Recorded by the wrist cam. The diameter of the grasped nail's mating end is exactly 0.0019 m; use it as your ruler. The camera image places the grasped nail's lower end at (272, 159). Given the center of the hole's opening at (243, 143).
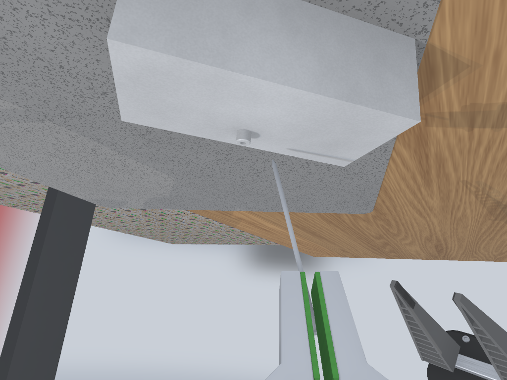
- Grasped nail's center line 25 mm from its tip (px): (286, 211)
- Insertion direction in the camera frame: [0.09, -0.95, 0.29]
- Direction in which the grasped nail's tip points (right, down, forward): [-0.19, -0.89, 0.40]
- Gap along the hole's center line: 0.002 m
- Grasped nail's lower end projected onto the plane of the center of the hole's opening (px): (273, 155)
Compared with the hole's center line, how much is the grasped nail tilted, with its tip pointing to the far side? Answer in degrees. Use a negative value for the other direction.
+7.8
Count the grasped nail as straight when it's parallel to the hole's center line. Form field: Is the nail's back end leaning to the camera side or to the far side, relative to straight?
The back end leans 7.8° to the camera side.
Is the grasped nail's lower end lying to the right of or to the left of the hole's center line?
Right
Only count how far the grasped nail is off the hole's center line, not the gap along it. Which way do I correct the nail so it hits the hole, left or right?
left
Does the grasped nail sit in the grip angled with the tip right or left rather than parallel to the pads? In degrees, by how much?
11.1° left
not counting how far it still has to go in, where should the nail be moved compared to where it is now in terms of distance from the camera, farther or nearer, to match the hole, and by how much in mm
nearer, 9 mm
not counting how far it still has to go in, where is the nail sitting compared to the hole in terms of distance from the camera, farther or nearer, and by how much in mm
farther, 9 mm
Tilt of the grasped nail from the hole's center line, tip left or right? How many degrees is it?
15.8° left
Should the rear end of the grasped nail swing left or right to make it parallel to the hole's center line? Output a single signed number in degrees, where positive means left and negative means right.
+15.8
